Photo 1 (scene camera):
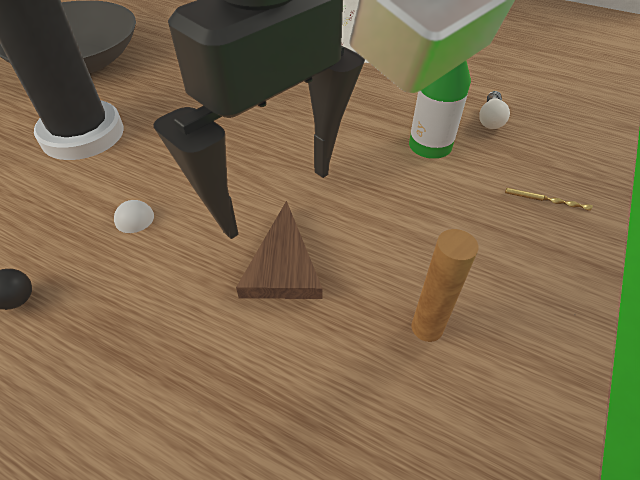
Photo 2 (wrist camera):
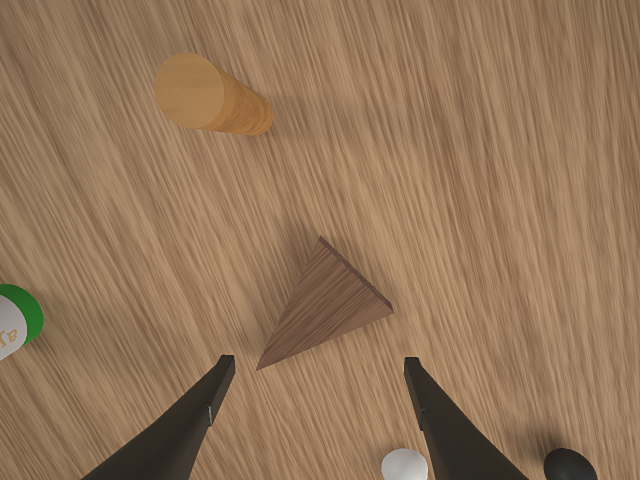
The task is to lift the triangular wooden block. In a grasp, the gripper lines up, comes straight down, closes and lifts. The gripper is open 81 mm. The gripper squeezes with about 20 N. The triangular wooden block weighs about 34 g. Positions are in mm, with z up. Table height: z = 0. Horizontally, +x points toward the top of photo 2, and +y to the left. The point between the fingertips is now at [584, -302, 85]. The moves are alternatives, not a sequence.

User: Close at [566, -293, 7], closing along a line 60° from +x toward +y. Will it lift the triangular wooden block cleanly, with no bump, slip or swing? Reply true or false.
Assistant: true

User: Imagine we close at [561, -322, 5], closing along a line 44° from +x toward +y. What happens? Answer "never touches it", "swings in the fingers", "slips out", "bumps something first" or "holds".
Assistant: bumps something first

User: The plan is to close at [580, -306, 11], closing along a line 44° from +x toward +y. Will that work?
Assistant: Yes

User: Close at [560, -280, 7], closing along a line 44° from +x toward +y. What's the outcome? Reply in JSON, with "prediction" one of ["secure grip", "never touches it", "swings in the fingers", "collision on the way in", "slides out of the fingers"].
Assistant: {"prediction": "secure grip"}
